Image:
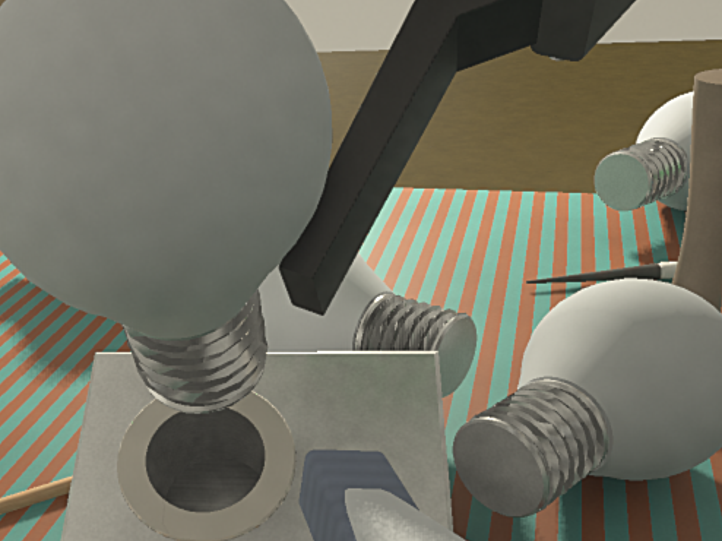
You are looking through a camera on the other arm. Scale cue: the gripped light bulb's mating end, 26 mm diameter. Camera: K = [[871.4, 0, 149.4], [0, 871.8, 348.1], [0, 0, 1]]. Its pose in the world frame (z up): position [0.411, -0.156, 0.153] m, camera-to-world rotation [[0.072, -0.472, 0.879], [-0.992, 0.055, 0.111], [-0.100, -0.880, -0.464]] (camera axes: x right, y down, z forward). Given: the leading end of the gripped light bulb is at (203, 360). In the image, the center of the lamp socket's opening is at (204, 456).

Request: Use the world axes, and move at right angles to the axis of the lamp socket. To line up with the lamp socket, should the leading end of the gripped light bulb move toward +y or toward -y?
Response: +y
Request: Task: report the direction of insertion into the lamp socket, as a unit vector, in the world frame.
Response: [0.45, -0.05, -0.89]
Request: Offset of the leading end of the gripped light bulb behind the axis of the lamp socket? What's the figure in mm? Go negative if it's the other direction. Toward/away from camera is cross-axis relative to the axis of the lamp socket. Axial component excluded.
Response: 5.0
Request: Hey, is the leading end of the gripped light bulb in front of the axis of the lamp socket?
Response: no
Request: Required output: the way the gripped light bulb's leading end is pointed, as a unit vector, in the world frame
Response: [0.45, -0.07, -0.89]
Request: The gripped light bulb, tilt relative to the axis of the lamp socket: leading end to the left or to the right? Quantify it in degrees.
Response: right, 1 degree
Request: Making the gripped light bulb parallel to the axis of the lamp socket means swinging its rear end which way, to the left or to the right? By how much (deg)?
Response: right, 1 degree
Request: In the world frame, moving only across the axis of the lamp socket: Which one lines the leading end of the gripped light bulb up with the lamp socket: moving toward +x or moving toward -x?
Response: -x
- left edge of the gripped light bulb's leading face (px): (145, 375)
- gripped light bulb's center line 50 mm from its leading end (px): (155, 176)
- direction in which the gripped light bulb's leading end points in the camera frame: [0.19, 0.57, 0.80]
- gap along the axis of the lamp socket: 29.0 mm
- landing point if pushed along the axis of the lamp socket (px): (219, 432)
